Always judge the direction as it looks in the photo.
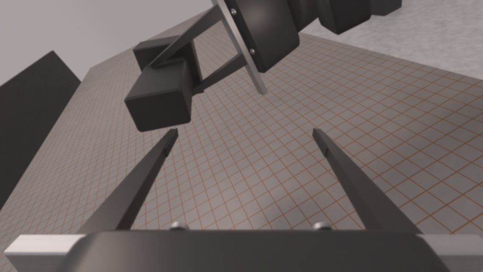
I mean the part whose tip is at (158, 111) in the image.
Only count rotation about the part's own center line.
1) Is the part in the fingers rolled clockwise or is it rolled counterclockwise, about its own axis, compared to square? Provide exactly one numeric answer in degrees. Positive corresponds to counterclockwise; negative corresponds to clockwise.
-20
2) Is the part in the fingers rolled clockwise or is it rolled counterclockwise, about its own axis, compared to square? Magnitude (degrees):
clockwise, 20 degrees
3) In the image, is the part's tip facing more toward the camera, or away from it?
toward
